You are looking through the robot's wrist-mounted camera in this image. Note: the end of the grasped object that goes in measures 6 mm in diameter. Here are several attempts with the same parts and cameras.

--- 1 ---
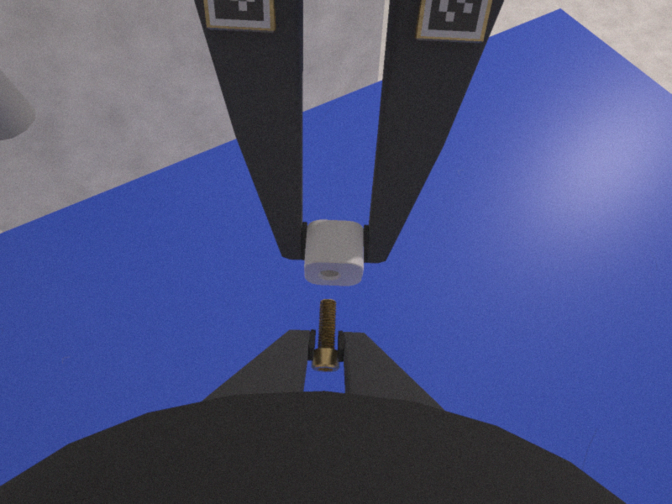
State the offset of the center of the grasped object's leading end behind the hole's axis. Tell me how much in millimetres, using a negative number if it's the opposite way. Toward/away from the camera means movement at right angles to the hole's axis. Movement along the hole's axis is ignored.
0.0
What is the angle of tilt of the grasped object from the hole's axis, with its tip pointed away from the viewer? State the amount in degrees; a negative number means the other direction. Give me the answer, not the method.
0
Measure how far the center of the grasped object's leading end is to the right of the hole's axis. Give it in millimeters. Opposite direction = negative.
0.0
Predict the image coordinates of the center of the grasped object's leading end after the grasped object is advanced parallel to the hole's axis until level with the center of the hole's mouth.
[329, 275]
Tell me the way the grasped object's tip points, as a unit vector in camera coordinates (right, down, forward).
[0.03, -0.88, 0.48]

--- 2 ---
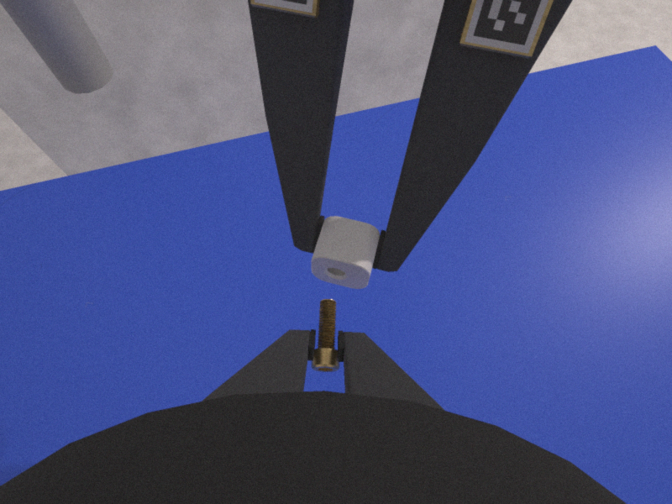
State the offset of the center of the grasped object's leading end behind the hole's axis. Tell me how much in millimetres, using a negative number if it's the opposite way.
3.0
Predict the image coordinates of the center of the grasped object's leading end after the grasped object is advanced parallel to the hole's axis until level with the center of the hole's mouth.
[335, 277]
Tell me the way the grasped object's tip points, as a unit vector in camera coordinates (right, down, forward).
[0.03, -0.88, 0.48]

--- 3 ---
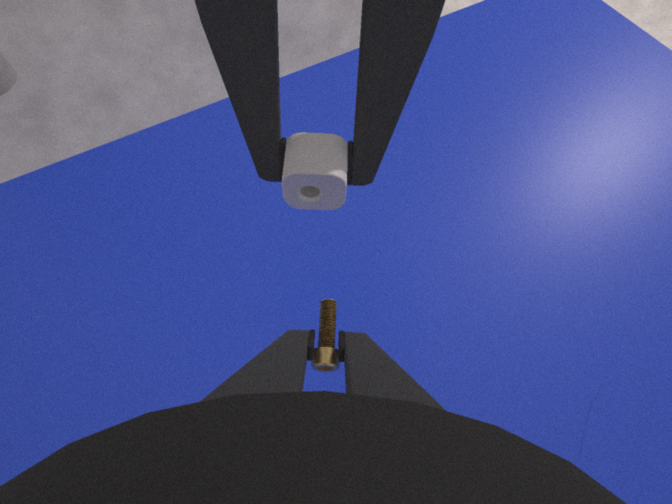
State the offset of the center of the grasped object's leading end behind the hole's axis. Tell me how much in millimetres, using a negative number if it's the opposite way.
23.9
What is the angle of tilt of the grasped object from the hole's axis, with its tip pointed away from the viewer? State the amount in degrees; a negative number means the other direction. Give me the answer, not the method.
2
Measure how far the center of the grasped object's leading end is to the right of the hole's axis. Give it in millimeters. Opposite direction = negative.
8.5
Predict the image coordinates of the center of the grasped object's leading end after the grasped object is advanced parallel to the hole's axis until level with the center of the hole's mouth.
[331, 232]
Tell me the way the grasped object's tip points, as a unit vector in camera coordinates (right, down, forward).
[0.04, -0.86, 0.51]

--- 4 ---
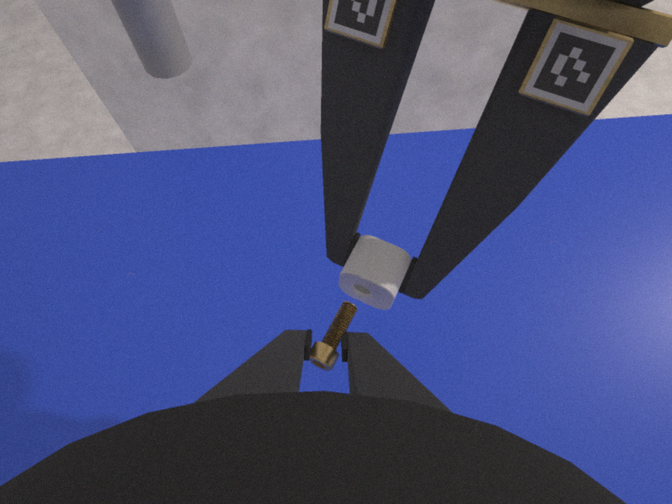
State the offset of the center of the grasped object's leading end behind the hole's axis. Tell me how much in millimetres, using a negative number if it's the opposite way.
-1.9
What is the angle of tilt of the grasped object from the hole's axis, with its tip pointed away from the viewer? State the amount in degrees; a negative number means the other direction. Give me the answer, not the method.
2
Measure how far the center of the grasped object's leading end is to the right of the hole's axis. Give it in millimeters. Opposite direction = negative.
-1.2
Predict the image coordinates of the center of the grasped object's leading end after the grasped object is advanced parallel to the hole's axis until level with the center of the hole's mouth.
[359, 287]
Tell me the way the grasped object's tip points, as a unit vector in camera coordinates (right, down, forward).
[0.46, -0.75, 0.48]

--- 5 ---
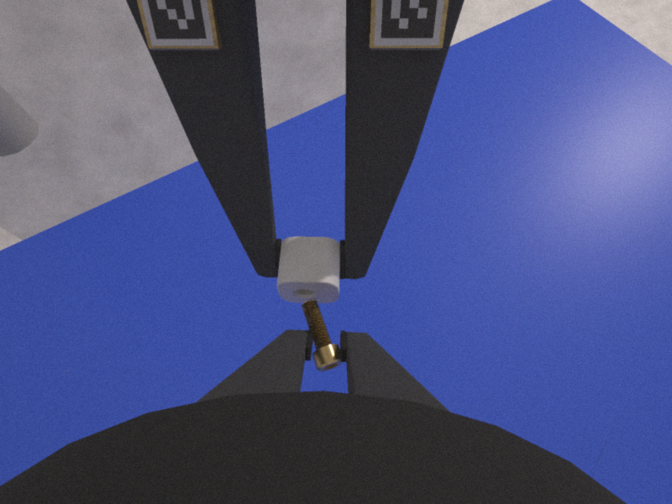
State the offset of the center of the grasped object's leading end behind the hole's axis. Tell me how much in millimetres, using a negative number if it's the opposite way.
1.6
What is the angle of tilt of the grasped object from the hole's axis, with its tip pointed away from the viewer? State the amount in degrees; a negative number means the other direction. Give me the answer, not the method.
3
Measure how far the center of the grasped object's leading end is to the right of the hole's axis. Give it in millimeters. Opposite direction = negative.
1.8
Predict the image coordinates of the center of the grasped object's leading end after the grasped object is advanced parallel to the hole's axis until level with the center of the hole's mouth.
[309, 296]
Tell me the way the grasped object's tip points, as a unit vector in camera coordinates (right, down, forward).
[-0.33, -0.82, 0.46]

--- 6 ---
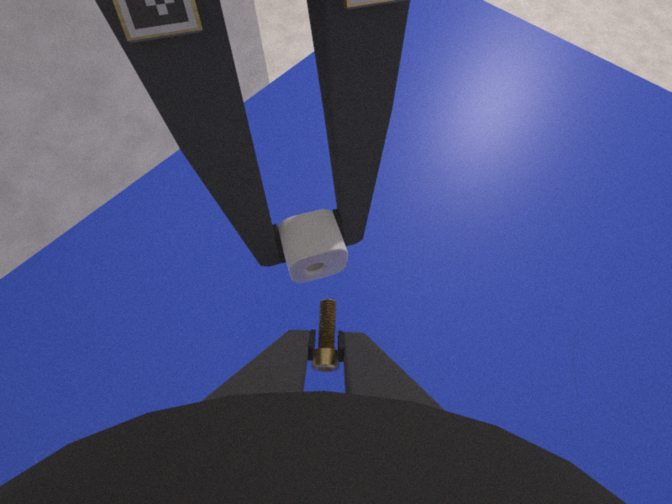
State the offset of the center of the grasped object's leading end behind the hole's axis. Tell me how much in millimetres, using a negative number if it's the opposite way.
4.1
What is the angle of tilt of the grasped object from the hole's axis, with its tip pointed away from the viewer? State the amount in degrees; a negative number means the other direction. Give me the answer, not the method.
2
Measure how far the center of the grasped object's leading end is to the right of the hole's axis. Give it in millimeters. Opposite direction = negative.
0.7
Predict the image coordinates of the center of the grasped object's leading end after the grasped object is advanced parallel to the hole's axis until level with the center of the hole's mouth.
[318, 273]
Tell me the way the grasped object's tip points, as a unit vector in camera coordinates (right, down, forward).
[0.03, -0.88, 0.48]

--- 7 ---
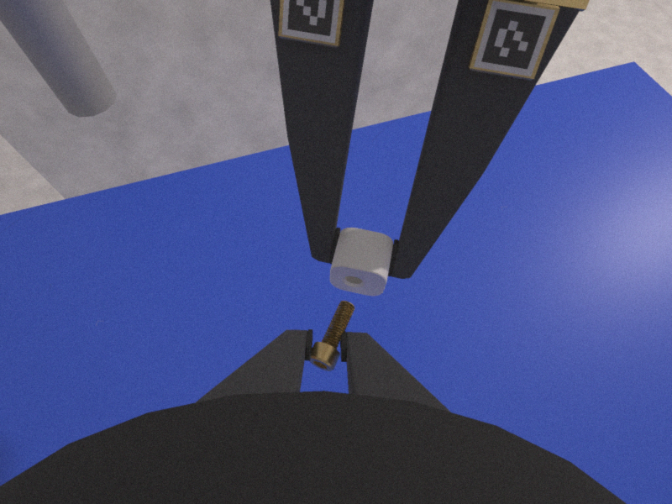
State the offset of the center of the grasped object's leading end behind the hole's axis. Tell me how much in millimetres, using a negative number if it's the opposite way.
-4.1
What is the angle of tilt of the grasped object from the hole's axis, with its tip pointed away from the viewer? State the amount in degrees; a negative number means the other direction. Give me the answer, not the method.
2
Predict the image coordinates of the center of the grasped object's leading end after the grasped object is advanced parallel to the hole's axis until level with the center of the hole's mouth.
[353, 276]
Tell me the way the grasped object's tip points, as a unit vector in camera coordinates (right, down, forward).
[0.40, -0.76, 0.51]

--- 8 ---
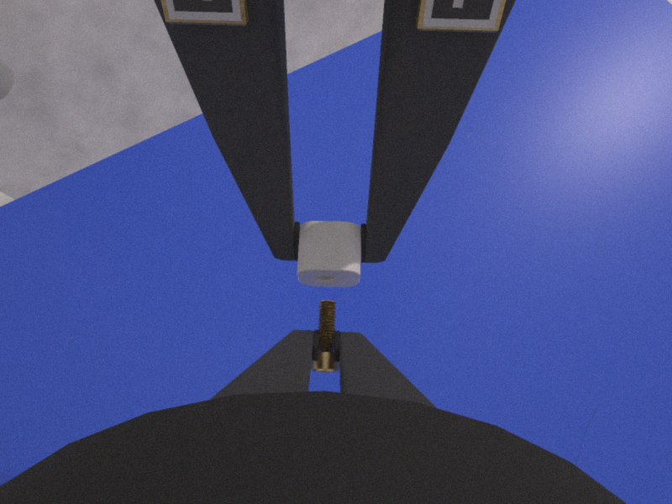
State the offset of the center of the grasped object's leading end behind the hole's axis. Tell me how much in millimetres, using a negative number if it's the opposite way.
4.5
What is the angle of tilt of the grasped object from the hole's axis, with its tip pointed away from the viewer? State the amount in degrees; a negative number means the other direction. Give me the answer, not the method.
0
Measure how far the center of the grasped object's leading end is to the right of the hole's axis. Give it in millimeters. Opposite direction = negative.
1.4
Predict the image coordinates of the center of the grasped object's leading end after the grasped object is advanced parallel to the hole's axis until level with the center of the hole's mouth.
[328, 283]
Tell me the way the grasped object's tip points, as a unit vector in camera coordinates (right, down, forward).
[0.03, -0.94, 0.35]
